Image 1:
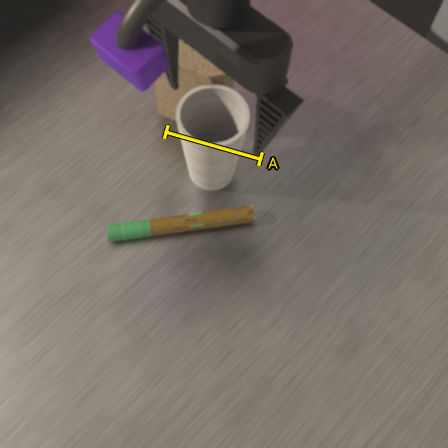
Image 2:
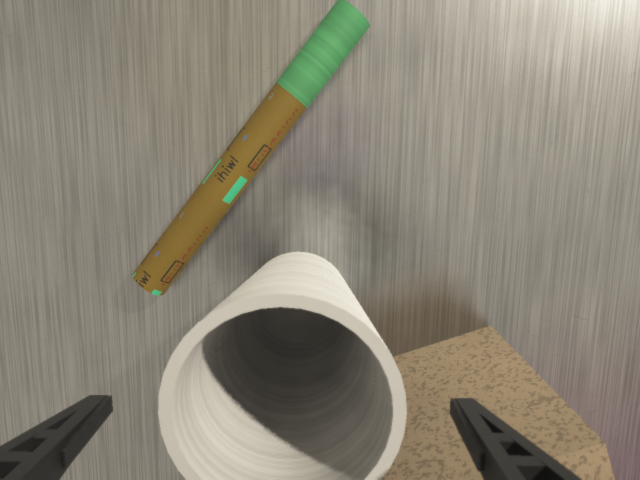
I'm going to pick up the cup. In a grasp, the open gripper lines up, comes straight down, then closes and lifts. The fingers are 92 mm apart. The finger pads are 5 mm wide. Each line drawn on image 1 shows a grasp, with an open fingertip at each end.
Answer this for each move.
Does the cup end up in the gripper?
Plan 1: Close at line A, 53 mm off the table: Yes.
